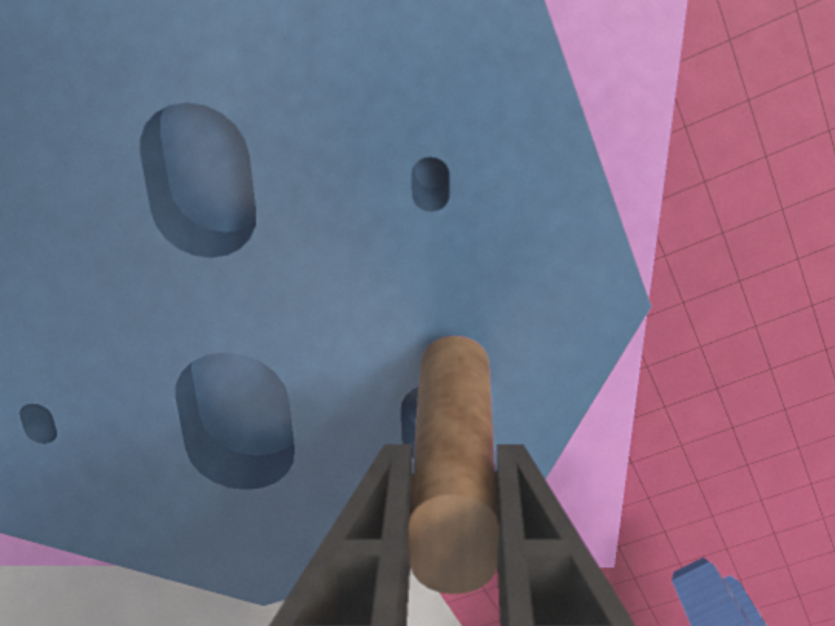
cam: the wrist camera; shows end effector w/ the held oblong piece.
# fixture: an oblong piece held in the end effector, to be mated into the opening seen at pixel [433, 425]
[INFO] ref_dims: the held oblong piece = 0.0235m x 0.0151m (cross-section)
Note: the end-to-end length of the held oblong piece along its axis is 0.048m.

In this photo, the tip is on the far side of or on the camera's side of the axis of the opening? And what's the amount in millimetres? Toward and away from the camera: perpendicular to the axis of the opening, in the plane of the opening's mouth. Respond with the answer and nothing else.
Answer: 15.6 mm to the camera's side
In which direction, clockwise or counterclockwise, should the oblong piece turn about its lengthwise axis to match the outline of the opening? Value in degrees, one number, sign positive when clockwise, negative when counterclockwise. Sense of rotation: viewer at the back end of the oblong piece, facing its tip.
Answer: 0
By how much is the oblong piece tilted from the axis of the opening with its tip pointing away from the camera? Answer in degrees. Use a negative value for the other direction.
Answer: 0
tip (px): [454, 380]
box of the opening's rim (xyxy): [400, 384, 466, 463]
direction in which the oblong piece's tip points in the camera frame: [0.00, -0.47, 0.88]
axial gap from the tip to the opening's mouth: 3.8 mm
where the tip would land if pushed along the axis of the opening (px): [454, 370]
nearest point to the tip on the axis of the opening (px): [433, 435]
